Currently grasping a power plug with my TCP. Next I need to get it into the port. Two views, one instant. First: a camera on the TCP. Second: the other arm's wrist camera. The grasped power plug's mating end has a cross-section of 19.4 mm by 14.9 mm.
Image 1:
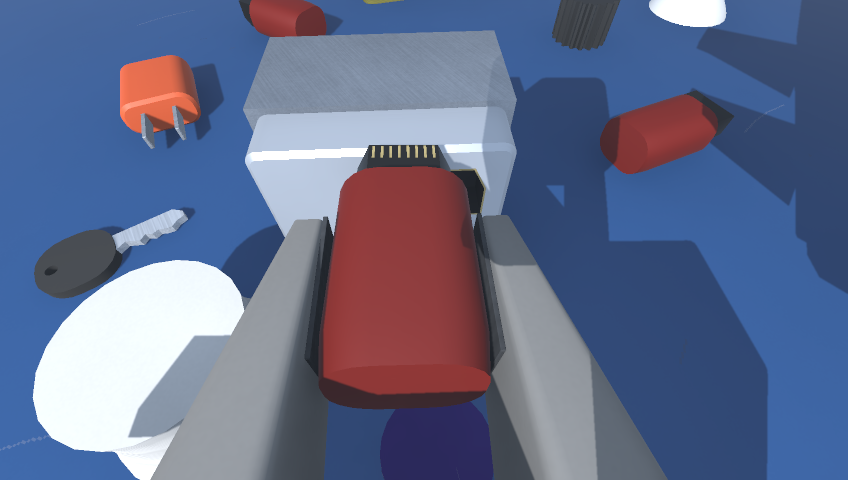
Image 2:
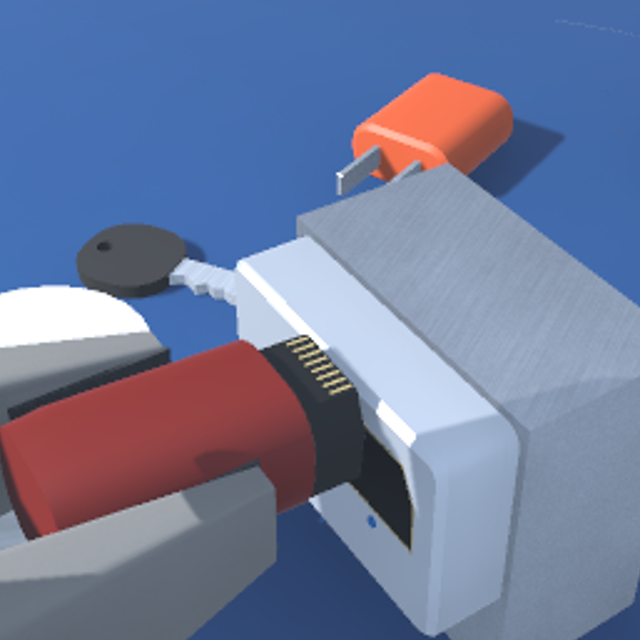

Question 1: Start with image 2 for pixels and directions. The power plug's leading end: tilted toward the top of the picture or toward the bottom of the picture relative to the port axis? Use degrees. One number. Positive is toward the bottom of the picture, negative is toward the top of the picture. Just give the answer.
3

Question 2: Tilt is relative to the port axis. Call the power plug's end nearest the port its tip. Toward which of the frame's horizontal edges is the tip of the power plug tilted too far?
Toward the bottom edge

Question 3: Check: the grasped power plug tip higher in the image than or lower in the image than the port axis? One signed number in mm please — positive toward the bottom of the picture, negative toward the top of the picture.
-12.8

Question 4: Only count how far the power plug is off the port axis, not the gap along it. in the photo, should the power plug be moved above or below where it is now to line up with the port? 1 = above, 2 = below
2

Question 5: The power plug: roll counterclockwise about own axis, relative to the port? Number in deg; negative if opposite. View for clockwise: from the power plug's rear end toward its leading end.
-2

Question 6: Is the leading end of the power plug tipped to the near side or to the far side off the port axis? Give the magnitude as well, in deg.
2° to the far side

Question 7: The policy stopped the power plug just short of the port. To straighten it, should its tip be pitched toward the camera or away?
Its tip should be pitched toward the camera.
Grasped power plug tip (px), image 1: (404, 173)
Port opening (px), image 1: (442, 194)
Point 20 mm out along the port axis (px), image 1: (450, 266)
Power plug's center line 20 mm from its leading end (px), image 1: (404, 248)
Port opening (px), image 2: (373, 474)
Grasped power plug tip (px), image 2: (329, 398)
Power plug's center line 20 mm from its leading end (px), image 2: (205, 445)
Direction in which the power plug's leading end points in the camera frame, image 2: [0.81, -0.29, 0.51]
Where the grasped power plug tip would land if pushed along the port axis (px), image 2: (342, 392)
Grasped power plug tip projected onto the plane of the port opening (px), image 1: (404, 165)

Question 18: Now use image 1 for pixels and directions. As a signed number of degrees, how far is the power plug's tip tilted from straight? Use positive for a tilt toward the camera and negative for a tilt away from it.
-3°

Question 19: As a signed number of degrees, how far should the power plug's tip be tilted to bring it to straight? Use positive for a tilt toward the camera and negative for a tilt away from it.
+3°

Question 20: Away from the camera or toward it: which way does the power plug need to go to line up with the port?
away

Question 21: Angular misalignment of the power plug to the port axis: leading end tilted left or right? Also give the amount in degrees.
1° right
